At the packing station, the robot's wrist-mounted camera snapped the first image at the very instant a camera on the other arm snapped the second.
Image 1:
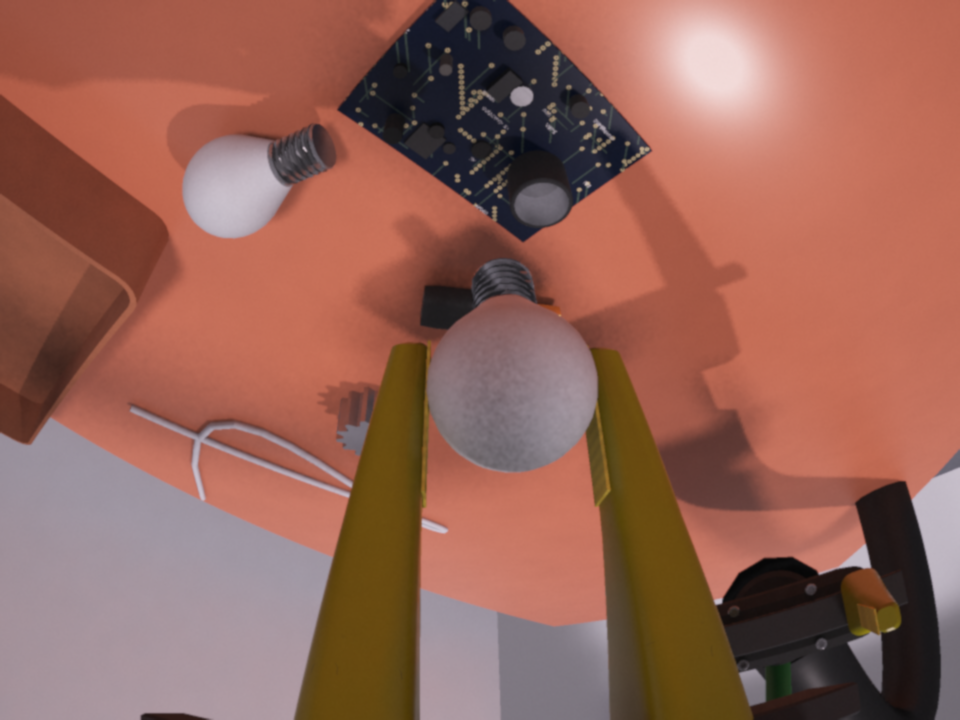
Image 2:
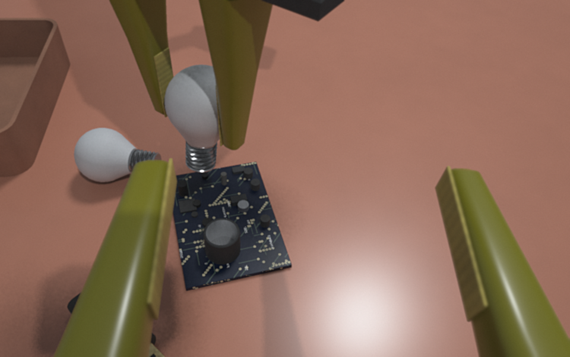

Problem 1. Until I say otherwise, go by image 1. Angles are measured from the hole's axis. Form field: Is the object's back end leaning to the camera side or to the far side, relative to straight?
The back end leans 9.8° to the camera side.
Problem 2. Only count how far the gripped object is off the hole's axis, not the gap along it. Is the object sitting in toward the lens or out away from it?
in
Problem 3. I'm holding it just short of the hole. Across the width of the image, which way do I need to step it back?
To the right.
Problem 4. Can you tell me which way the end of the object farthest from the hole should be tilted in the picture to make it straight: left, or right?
Left
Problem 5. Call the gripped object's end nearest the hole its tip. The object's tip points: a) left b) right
a
